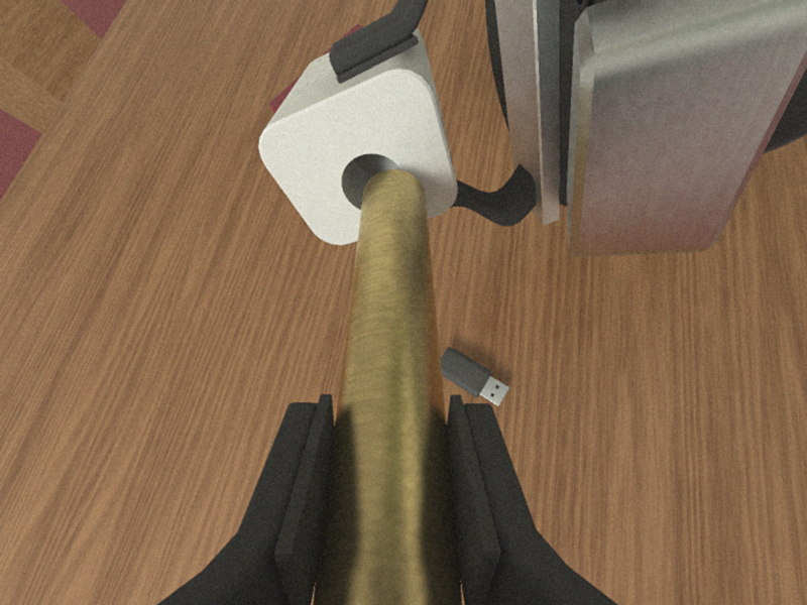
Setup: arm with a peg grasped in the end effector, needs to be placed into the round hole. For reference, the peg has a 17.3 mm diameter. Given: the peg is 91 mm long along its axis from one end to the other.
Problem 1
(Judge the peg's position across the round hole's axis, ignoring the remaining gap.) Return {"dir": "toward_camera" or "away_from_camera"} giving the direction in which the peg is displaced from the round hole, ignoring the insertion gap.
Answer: {"dir": "away_from_camera"}

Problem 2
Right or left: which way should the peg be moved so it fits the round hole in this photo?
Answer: left

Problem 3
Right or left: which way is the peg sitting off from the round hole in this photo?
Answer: right

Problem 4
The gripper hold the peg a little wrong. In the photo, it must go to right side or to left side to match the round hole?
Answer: Left side

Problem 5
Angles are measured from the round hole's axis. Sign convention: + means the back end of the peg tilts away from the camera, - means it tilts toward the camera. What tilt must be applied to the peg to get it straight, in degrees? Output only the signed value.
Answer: -2

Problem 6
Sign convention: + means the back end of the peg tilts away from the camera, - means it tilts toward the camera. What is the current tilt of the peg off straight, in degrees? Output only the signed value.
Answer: +2

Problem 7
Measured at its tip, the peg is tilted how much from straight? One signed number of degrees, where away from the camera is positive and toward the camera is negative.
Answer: -2°
